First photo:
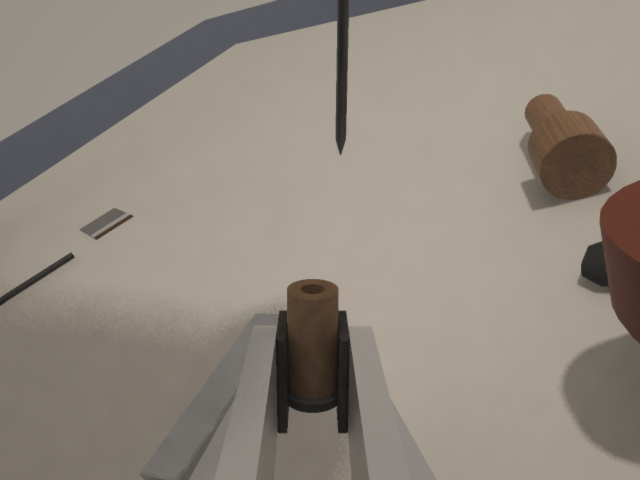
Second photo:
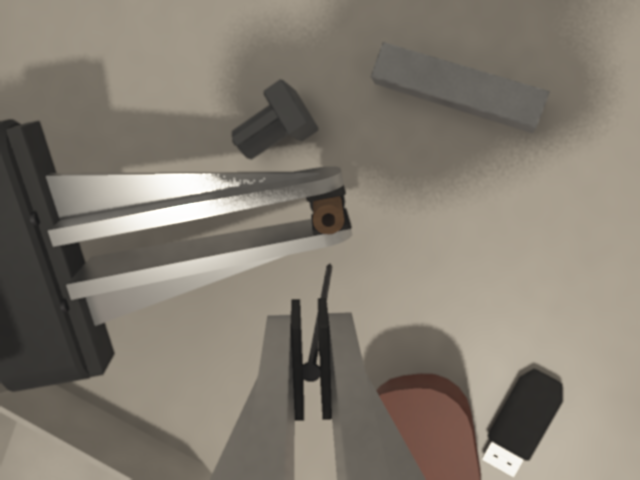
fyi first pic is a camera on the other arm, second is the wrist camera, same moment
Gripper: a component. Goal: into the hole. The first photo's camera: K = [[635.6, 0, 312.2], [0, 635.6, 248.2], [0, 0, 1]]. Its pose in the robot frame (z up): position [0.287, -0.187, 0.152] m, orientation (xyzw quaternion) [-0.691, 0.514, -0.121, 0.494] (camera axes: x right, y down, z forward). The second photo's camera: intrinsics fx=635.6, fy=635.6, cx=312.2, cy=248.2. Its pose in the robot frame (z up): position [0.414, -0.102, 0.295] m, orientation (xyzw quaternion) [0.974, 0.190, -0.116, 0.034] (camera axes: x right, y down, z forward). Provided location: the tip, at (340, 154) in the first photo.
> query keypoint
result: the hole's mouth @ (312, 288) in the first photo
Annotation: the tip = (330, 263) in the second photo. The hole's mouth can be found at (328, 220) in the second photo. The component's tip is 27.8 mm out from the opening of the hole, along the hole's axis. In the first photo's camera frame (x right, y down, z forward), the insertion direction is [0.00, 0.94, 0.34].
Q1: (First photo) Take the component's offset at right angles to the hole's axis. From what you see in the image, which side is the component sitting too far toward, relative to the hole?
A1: The right
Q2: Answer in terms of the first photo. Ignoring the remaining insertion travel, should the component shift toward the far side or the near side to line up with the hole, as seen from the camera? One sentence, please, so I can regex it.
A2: It should shift toward the far side.
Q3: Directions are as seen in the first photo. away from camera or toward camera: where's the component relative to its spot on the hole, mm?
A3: toward camera, 0.8 mm
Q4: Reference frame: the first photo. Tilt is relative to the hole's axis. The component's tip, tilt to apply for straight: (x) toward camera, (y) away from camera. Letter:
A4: x
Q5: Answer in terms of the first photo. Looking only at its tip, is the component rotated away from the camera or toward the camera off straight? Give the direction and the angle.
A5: Away from the camera, 5°
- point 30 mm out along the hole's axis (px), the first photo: (312, 141)
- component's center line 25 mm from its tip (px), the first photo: (343, 12)
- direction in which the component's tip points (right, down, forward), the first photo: [0.00, 0.90, 0.43]
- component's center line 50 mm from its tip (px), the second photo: (315, 344)
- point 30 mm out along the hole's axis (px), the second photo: (330, 249)
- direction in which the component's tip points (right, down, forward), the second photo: [0.09, -0.35, 0.93]
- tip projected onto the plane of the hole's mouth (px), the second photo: (328, 234)
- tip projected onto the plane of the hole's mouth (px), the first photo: (338, 290)
